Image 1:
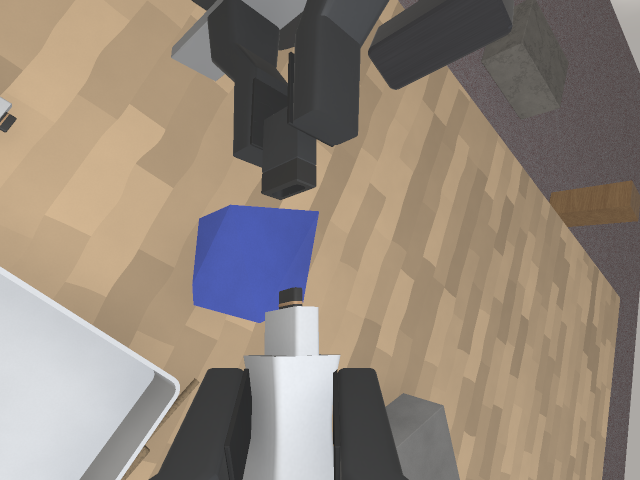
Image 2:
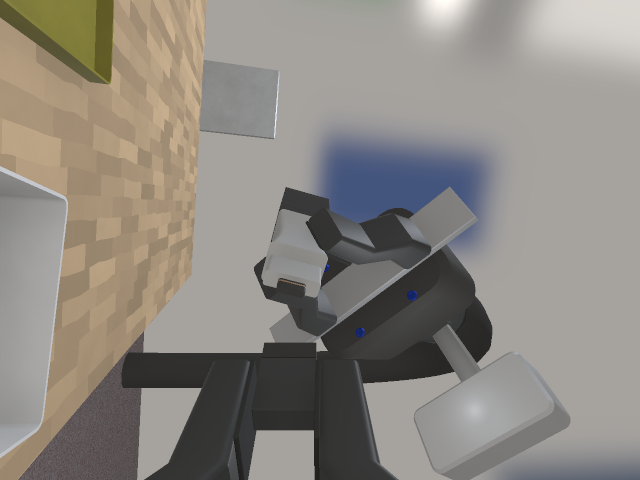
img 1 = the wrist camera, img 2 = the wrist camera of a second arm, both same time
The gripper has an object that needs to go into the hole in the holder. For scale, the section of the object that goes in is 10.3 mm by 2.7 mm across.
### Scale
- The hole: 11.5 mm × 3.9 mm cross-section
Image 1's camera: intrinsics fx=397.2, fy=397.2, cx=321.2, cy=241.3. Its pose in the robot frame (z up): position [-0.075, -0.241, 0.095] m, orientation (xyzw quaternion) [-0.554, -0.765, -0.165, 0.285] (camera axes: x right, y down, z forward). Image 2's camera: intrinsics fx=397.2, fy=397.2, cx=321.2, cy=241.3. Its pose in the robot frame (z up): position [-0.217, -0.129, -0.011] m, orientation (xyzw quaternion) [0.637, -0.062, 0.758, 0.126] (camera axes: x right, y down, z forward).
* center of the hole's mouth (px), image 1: x=288, y=191
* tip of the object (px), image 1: x=290, y=289
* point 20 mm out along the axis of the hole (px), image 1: x=286, y=261
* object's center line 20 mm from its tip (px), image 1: x=289, y=367
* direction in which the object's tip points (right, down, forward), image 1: [-0.02, -0.97, 0.25]
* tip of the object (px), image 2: x=290, y=292
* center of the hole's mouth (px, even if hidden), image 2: x=290, y=351
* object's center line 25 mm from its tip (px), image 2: x=295, y=258
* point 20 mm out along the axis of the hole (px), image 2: x=295, y=311
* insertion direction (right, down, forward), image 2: [0.00, 0.43, -0.90]
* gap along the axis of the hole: 26.9 mm
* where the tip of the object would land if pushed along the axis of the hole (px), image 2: x=283, y=343
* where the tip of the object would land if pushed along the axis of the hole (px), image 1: x=291, y=195

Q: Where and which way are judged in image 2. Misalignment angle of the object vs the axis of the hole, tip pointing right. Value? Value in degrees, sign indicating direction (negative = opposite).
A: -1

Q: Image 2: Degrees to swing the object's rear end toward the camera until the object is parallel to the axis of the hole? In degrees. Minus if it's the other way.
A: 0

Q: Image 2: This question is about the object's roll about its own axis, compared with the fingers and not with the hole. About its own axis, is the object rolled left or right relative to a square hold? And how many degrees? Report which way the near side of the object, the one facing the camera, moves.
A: 31° left

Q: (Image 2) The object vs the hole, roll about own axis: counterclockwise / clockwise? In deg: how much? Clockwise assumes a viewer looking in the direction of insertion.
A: 16° counterclockwise

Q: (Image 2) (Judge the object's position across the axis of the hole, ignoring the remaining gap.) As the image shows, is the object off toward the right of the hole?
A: No

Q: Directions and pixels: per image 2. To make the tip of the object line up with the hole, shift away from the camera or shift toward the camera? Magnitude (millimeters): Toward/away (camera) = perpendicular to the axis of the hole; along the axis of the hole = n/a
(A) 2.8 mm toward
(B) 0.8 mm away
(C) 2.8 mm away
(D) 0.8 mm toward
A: C

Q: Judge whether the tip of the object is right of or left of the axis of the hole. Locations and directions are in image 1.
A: right

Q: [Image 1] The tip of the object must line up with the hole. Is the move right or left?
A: left
